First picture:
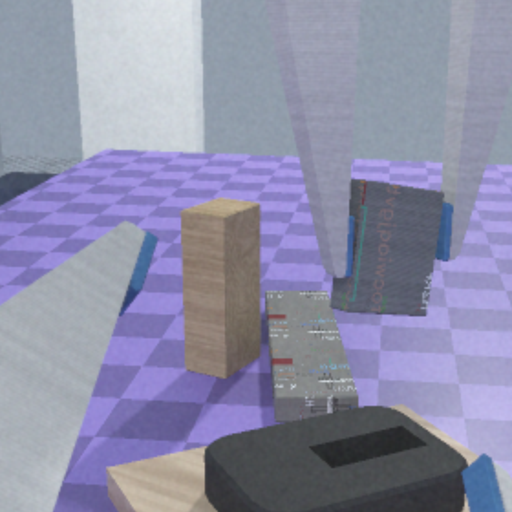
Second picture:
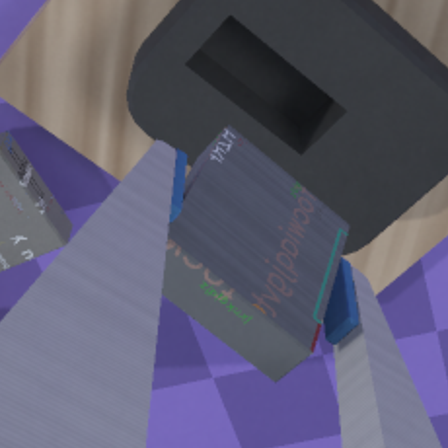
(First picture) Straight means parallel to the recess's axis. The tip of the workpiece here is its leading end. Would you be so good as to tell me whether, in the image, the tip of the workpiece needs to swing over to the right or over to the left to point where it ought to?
It needs to swing 5° over to the right.
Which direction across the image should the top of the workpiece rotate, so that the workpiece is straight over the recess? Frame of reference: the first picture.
Left
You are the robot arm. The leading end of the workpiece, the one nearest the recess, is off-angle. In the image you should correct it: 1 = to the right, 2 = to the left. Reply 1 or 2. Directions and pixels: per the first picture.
1
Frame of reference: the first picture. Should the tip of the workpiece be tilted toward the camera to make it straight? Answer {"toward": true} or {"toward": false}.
{"toward": false}
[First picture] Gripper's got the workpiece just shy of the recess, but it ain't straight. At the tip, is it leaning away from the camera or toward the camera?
Toward
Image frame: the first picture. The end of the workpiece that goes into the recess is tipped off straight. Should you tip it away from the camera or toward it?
away
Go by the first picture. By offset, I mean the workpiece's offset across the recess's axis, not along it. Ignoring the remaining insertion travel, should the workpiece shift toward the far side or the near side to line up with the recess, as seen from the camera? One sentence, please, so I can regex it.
It should shift toward the far side.
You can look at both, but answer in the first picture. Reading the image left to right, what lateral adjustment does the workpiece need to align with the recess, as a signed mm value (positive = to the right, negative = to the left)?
-0.8 mm
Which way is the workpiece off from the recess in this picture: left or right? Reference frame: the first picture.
right
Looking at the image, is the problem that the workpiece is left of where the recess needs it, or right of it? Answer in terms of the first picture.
It's right of it.
